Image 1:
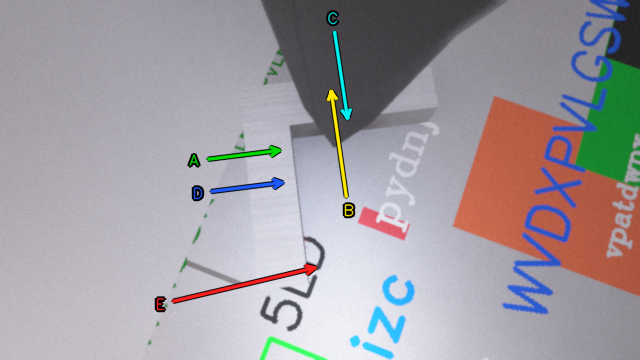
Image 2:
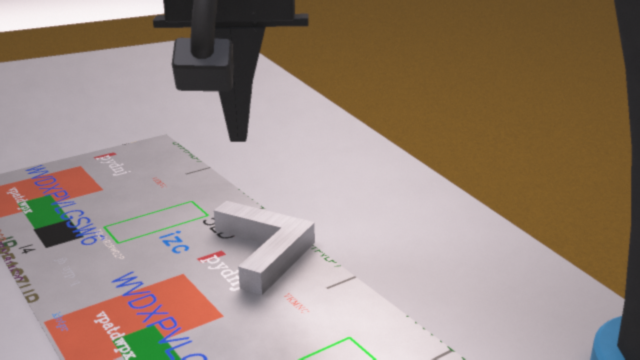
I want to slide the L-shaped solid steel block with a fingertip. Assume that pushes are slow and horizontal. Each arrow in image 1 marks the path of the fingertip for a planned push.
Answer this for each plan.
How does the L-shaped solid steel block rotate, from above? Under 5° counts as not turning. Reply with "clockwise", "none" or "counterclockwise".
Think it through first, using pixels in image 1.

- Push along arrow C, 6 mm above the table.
Center of mass: [311, 149]
Path: [334, 32] to [347, 118]
Looking along the push, its line passes 18 mm left of the center of mass.
Pushing on the left turns it clockwise.
Answer: clockwise
